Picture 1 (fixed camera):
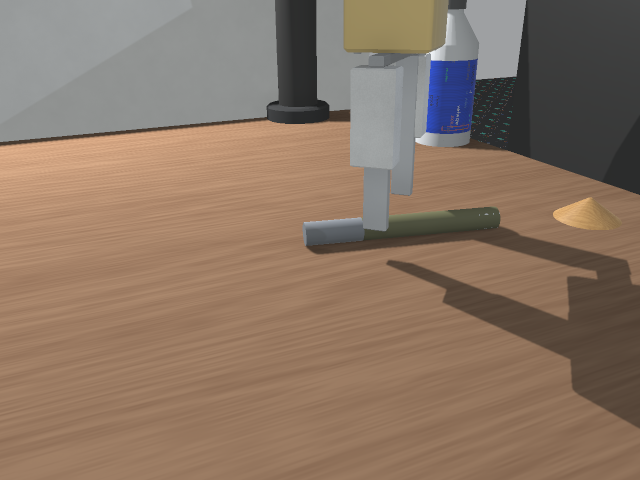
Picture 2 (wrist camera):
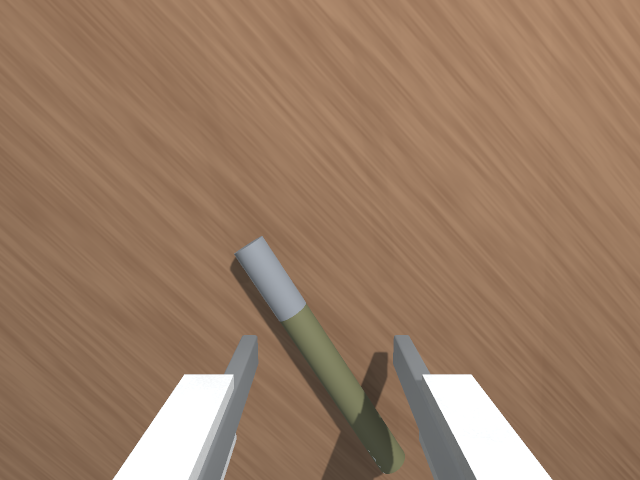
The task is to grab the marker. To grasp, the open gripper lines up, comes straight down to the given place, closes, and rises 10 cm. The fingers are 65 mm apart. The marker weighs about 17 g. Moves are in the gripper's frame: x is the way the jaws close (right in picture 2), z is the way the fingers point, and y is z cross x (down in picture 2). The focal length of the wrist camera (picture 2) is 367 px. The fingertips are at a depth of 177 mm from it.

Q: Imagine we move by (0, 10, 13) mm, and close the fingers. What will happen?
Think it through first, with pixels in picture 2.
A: Open fingertips: (262, 355) and (387, 355)
Their height above the table: 5 mm
Way in: clear.
The fingers overlap it by 11 mm from their tips.
Width at the pads: 26 mm
Once gripped, the pads press on it head-on.
Weight: about 17 g
Center of mass: (323, 357), 0 mm horizontally from the middle of where it's gripped
The pads can hold that.
Answer: It's held firmly, and lifts cleanly.
